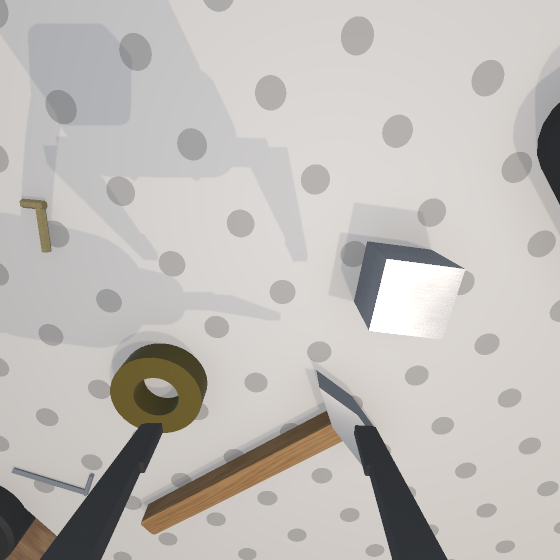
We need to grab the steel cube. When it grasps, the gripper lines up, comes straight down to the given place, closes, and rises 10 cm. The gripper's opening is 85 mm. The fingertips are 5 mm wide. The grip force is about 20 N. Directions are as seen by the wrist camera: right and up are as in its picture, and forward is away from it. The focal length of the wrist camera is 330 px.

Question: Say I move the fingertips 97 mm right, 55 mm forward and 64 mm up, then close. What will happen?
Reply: It's held firmly, and lifts cleanly.

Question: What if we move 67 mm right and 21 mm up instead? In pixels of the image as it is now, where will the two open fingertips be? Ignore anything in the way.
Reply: (314, 379) and (506, 381)

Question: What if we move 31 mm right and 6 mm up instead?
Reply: (232, 413) and (423, 415)

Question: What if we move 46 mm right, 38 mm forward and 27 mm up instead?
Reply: (269, 348) and (421, 349)

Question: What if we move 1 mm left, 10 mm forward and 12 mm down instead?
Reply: (167, 442) and (346, 444)

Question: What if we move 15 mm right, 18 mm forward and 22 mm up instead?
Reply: (205, 367) and (376, 369)

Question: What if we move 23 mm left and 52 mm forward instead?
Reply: (155, 388) and (296, 390)

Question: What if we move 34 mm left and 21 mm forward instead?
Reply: (110, 407) and (277, 409)

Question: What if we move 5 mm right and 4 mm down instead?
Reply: (173, 436) and (364, 438)
